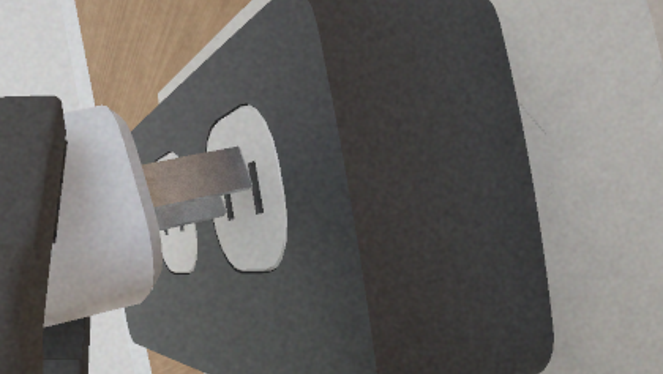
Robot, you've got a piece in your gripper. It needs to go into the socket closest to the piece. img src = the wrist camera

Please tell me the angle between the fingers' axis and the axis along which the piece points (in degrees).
70.3

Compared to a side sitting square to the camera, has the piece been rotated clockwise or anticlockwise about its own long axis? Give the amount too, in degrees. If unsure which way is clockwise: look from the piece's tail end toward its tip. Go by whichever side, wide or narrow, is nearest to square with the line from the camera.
16.0 degrees anticlockwise

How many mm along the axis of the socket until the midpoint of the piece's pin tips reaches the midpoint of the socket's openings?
2.5 mm

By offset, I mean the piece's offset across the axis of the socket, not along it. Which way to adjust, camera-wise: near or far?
Far.

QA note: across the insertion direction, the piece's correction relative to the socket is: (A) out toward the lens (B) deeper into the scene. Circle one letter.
B

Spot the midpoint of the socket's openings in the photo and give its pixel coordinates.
(240, 192)

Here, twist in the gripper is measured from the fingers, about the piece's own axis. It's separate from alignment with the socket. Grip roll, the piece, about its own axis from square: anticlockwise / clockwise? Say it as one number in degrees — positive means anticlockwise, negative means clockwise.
-23.0

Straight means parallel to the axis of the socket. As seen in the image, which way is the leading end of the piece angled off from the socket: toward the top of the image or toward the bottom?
top

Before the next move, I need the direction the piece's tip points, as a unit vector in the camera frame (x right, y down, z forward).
[0.93, -0.21, 0.31]

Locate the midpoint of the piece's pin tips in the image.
(232, 182)

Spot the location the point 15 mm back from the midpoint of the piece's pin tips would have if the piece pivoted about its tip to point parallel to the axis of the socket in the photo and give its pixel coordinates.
(137, 196)

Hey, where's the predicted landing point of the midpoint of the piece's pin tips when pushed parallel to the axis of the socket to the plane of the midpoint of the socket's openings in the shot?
(247, 180)

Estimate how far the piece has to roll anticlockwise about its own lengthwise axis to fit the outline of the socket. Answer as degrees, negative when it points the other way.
-13.0
